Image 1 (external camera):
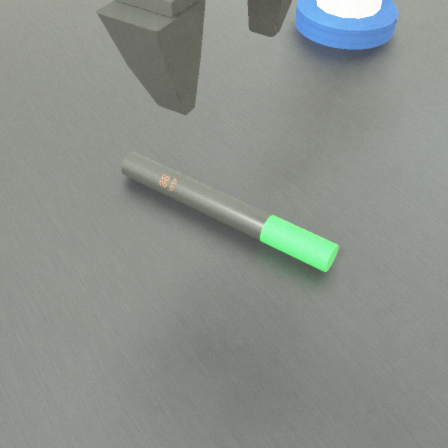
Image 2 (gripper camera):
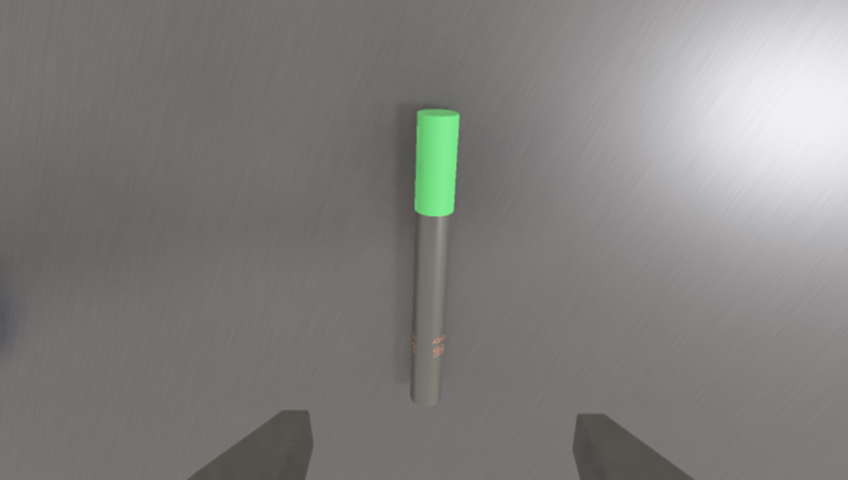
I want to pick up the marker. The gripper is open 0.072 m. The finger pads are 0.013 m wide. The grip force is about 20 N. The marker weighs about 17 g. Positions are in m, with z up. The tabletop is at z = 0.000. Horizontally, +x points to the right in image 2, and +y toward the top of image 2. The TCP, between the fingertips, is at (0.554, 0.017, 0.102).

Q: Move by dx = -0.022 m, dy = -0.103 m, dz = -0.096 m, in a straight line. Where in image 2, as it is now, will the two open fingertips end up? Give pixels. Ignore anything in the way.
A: (330, 438) and (465, 440)

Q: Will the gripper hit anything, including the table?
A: No.
